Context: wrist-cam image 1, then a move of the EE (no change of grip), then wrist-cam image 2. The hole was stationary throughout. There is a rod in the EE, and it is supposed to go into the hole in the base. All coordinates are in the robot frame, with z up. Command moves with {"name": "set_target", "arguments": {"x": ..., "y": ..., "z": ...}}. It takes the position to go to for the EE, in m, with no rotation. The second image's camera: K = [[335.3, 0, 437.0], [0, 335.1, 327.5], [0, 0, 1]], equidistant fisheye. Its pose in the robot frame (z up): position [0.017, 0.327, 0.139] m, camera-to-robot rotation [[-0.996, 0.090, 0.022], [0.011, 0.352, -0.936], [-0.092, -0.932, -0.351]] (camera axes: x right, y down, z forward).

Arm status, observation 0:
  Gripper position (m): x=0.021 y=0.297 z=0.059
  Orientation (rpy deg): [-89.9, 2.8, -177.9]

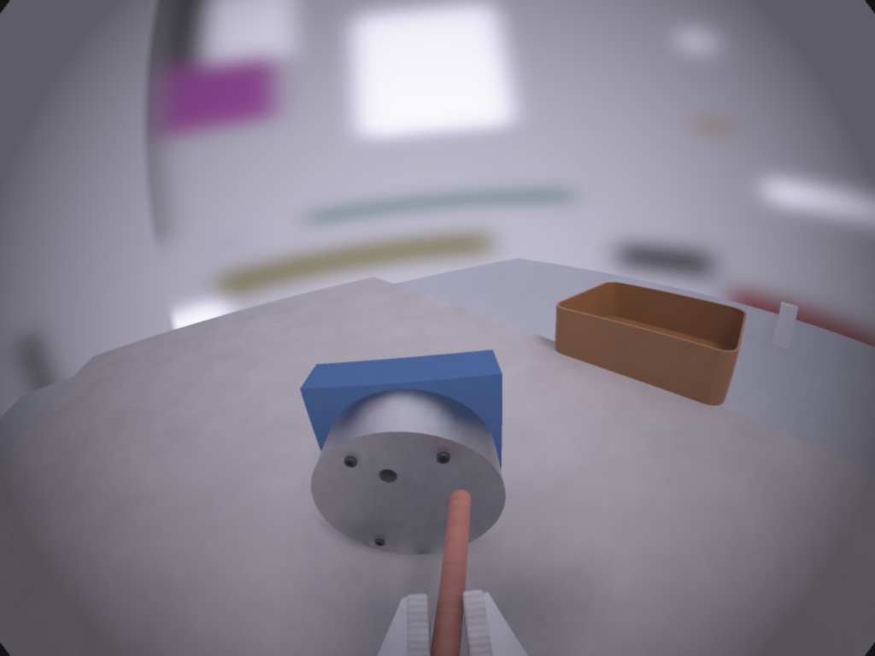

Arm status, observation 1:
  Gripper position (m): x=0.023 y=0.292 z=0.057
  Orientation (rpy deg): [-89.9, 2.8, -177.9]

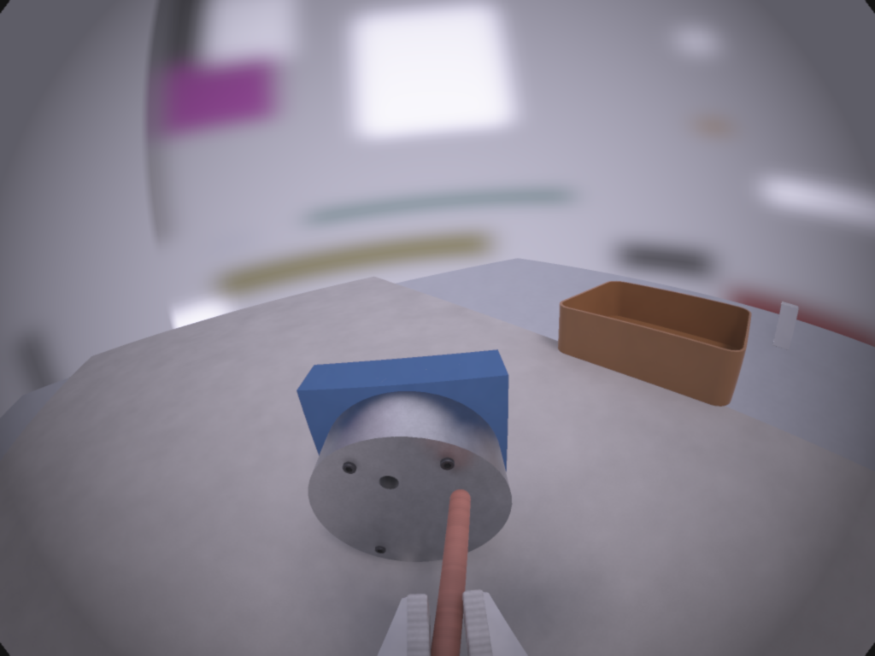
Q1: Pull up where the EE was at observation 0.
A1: x=0.021 y=0.297 z=0.059
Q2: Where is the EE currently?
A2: x=0.023 y=0.292 z=0.057
